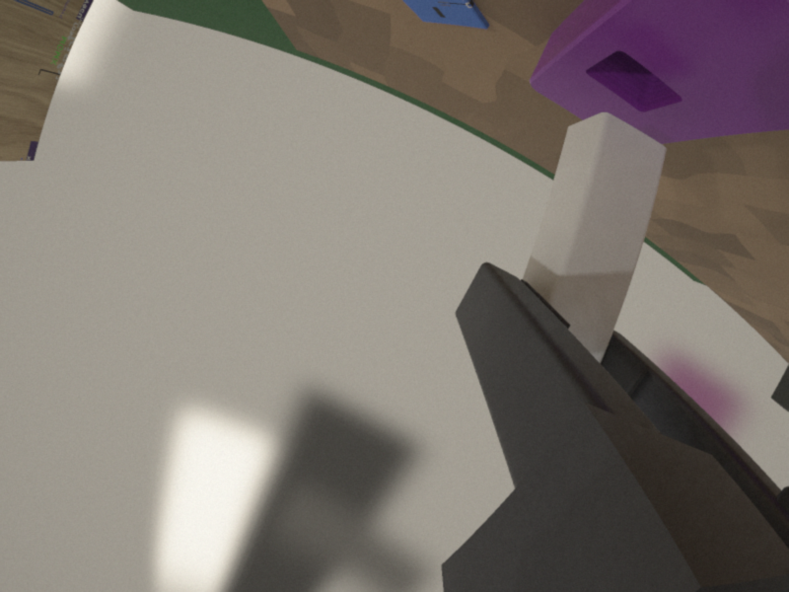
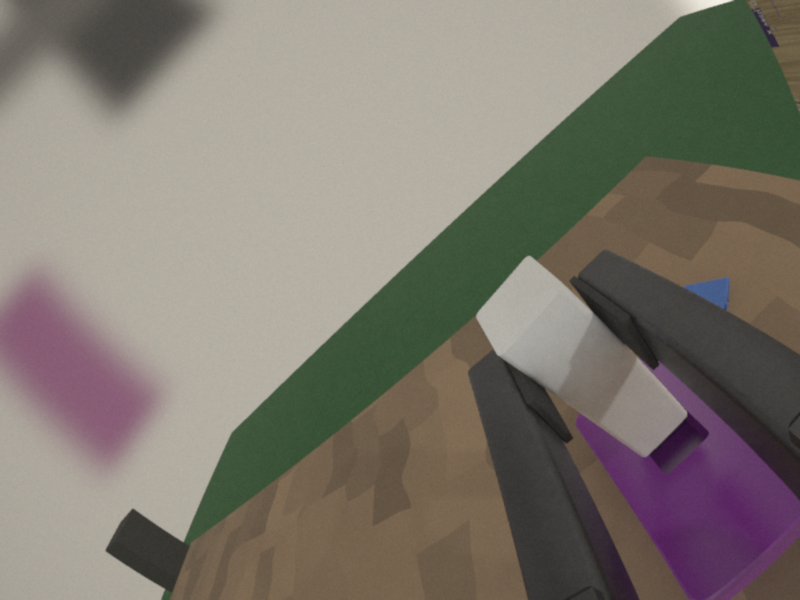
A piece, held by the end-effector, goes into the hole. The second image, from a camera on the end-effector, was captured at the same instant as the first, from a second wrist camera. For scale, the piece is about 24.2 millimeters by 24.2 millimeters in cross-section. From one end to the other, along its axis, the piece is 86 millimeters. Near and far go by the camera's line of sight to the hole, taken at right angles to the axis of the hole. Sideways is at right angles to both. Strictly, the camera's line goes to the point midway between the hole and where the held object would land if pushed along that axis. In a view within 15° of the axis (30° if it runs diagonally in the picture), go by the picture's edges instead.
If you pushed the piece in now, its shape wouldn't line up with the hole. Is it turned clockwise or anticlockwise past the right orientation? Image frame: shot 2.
It's turned clockwise past it.
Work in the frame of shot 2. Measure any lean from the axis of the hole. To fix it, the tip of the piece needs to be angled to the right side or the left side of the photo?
It needs to be angled to the left side.
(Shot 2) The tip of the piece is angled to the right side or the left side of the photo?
It is angled to the right side.
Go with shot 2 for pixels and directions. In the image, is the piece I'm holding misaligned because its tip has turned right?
Yes
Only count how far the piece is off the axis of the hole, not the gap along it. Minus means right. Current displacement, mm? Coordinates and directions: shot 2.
4 mm
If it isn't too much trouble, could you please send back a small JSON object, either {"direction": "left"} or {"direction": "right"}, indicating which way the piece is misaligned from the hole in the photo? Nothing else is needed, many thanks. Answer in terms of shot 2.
{"direction": "left"}
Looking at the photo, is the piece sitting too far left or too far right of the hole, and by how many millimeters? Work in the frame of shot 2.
Too far left, 4 mm
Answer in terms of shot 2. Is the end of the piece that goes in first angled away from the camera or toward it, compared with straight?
away
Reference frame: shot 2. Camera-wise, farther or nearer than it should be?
Farther
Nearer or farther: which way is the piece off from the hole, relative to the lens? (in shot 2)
Farther
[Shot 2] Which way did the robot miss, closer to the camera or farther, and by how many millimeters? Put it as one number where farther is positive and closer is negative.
+3 mm
